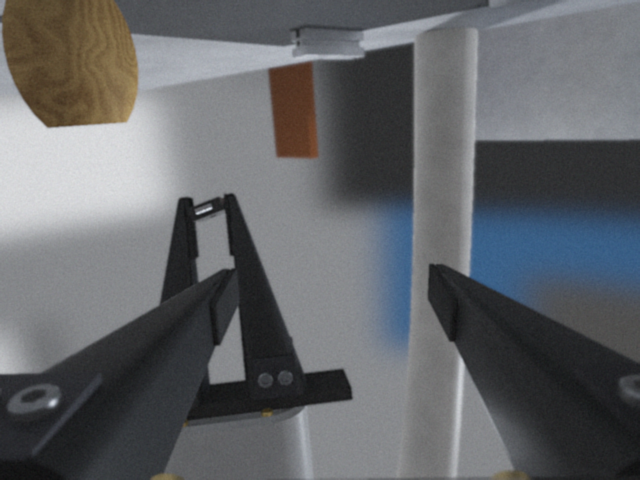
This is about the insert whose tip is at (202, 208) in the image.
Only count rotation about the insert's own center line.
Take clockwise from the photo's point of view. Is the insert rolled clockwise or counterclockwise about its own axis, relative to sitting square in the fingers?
Counterclockwise
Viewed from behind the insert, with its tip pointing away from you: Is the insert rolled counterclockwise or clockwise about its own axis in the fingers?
Clockwise
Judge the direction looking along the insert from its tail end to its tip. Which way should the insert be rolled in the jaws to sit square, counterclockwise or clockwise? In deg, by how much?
Counterclockwise, 17°
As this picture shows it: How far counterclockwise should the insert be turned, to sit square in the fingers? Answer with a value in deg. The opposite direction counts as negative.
-17
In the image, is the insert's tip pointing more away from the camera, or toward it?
Toward
